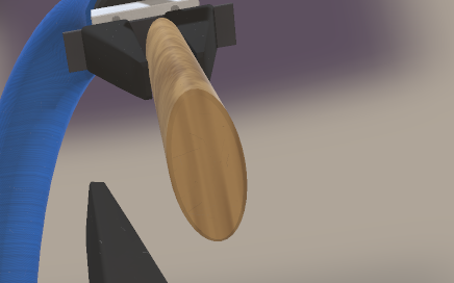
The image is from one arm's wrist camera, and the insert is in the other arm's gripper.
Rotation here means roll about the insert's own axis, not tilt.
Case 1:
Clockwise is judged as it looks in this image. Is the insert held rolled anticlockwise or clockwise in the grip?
anticlockwise
